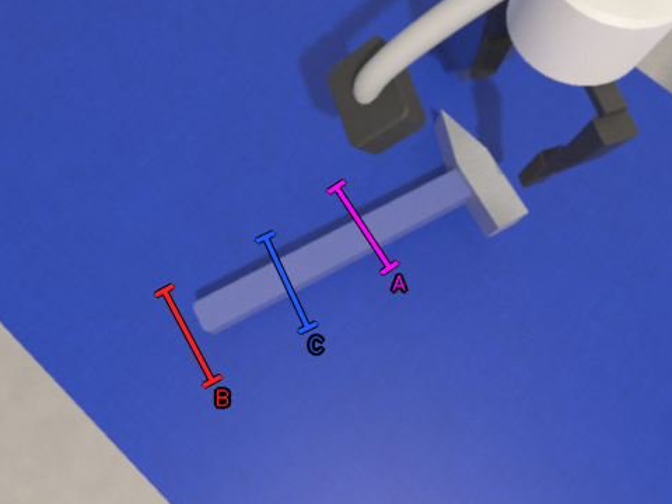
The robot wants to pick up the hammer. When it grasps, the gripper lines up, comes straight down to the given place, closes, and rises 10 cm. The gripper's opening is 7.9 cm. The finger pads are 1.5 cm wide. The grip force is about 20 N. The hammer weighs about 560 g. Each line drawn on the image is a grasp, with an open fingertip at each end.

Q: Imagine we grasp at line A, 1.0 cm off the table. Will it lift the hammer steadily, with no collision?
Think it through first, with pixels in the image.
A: Open fingertips: (336, 186) and (389, 267)
Way in: clear.
The fingers overlap it by 1.0 cm from their tips.
Width at the pads: 2.6 cm
Once gripped, the pads press on it about 5° from head-on.
Weight: about 560 g
Center of mass: (460, 189), 8.5 cm horizontally from the middle of where it's gripped
That's more twist than the pads can resist.
Answer: No.
